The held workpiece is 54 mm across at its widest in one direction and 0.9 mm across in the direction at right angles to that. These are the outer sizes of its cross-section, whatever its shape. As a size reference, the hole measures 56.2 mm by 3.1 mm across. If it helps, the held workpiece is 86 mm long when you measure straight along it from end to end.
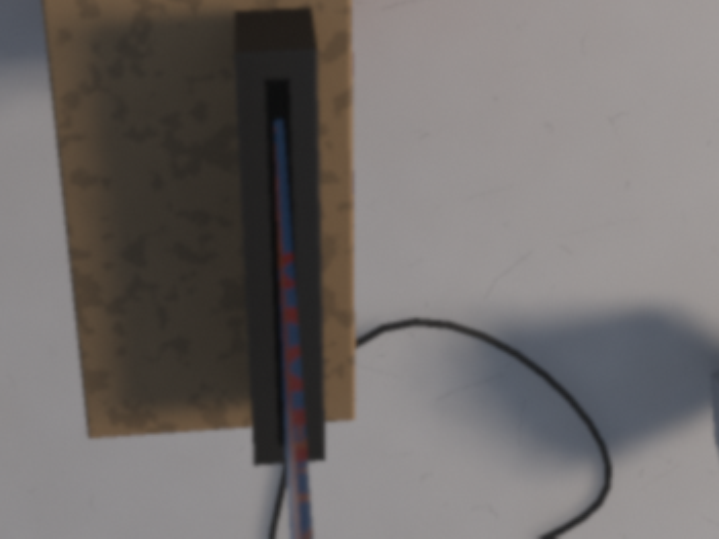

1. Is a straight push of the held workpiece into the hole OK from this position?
Yes. It's lined up and straight, so push it straight in.
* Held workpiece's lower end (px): (285, 315)
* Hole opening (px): (283, 273)
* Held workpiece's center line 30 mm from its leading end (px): (296, 515)
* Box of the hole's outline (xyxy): [264, 78, 300, 446]
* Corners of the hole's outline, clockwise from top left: (264, 79), (289, 78), (300, 444), (278, 446)
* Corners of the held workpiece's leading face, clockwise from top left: (274, 130), (282, 130), (293, 479), (286, 480)
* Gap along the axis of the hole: 0.90 cm
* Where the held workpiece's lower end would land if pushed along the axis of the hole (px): (282, 270)
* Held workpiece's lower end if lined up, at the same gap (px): (286, 319)
